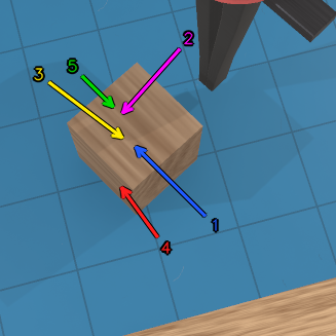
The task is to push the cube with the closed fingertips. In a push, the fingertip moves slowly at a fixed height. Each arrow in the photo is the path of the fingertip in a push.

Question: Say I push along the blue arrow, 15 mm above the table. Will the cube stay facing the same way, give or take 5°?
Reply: Yes.
